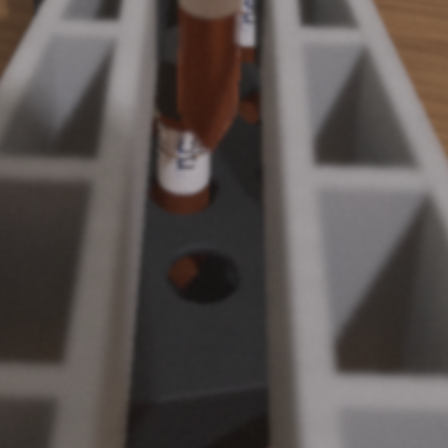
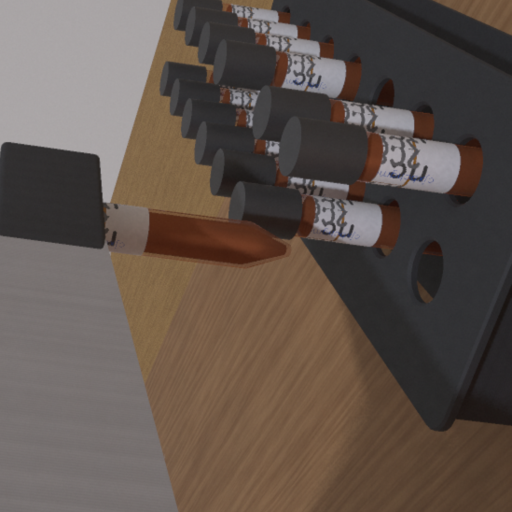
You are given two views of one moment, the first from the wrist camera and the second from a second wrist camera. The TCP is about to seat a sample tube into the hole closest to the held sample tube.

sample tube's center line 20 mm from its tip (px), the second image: (175,235)

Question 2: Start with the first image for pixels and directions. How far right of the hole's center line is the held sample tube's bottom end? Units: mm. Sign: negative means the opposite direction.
-0.2

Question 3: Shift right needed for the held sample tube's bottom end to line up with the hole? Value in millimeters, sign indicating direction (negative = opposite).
+0.2
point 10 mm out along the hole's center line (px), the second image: (368,263)
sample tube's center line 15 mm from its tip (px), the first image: (208,64)
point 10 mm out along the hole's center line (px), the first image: (205,225)
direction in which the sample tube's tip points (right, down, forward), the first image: [-0.02, 0.85, 0.53]
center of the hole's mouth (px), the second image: (424,271)
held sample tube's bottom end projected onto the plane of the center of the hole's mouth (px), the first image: (202,268)
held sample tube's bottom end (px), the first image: (206,148)
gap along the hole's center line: 23.8 mm
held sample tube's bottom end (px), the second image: (289,250)
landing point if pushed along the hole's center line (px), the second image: (422,268)

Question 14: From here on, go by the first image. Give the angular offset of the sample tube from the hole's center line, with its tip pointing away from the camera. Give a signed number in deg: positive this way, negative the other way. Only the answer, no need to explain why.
0

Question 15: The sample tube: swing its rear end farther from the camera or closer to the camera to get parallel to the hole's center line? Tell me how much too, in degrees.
0°
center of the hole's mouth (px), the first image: (203,273)

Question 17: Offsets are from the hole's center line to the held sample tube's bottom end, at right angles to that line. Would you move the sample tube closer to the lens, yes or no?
Yes

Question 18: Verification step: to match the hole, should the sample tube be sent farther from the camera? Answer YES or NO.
NO
